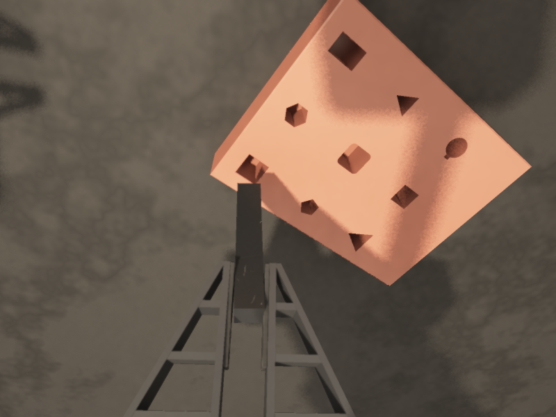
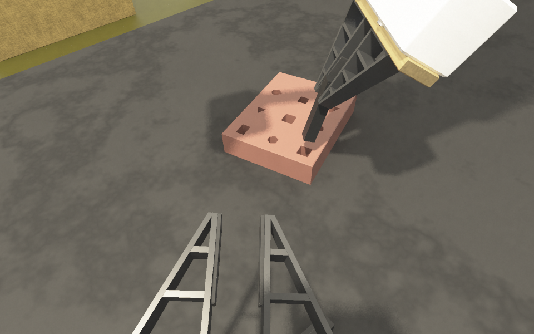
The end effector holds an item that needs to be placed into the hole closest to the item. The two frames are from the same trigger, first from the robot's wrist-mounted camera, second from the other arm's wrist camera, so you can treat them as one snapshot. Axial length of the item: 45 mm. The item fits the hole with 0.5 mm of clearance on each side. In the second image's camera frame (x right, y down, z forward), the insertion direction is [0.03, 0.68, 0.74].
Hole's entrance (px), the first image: (252, 170)
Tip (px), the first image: (248, 191)
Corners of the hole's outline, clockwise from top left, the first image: (249, 154), (269, 167), (255, 184), (235, 172)
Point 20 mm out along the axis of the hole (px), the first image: (251, 197)
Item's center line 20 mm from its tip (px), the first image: (248, 238)
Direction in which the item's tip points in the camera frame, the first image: [-0.05, -0.73, 0.68]
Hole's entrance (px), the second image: (304, 150)
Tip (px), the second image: (308, 137)
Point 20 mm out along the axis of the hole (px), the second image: (306, 129)
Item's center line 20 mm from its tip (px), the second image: (318, 114)
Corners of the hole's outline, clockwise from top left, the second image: (301, 145), (312, 149), (307, 156), (296, 152)
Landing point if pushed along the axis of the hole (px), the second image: (306, 151)
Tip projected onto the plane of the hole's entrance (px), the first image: (249, 173)

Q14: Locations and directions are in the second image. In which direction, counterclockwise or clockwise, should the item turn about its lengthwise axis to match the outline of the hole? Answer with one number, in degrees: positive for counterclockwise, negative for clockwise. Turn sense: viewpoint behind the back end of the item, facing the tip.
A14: -33

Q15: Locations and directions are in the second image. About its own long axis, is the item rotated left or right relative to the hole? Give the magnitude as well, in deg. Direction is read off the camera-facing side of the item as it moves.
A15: 33° right

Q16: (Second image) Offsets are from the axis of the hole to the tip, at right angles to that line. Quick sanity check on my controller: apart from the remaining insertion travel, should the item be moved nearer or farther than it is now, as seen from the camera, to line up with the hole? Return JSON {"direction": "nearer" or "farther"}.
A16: {"direction": "farther"}

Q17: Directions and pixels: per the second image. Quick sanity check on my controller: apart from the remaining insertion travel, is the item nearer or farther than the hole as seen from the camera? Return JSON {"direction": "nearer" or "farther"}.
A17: {"direction": "nearer"}

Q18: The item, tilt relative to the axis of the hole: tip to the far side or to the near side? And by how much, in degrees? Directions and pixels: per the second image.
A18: 5° to the near side

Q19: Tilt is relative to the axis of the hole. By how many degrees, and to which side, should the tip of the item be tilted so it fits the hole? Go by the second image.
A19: 14° to the right

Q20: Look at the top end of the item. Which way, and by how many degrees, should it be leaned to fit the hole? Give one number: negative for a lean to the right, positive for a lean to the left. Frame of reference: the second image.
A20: +14°
